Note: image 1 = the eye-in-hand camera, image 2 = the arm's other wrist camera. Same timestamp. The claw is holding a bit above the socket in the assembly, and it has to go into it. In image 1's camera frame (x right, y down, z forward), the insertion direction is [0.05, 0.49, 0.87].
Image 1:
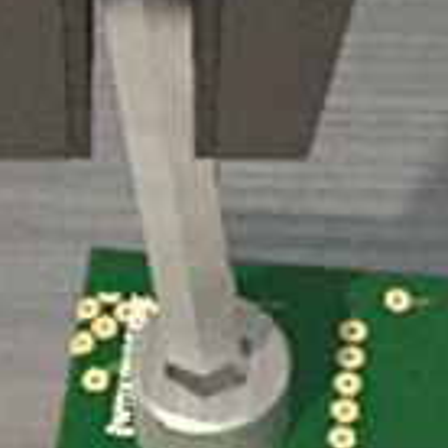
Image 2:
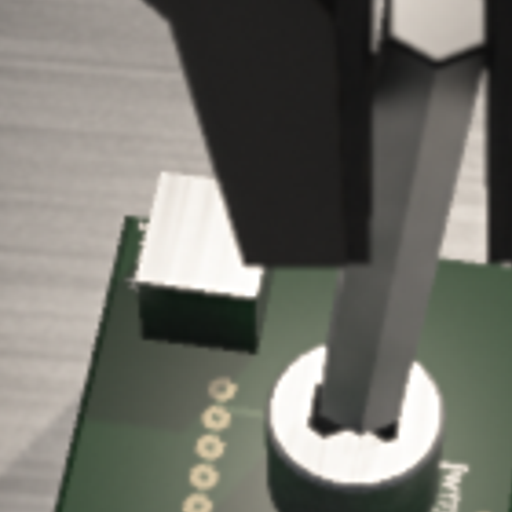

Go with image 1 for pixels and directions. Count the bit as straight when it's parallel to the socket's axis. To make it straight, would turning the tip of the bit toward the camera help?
No

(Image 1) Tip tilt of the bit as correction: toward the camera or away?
As correction, the tip should be tilted 5° away from the camera.

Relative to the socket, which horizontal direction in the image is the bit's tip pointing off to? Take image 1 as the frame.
Right

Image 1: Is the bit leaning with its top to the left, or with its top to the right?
Top to the left

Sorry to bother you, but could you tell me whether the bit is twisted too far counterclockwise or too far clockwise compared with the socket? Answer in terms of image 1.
Counterclockwise
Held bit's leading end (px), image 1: x=204, y=346
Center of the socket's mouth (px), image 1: x=208, y=358
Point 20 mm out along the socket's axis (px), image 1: x=202, y=185
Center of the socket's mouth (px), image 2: x=355, y=411
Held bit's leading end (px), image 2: x=360, y=398
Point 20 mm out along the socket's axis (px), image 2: x=363, y=212
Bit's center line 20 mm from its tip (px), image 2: x=395, y=224
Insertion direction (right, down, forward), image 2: [-0.05, 0.48, 0.88]
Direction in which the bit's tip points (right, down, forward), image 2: [-0.12, 0.40, 0.91]
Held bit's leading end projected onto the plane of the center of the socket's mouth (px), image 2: x=359, y=412
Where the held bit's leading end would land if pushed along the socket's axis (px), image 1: x=205, y=358

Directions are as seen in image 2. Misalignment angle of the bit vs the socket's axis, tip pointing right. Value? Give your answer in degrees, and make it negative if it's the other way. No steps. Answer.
-4

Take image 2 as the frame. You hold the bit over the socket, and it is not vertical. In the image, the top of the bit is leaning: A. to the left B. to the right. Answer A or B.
B
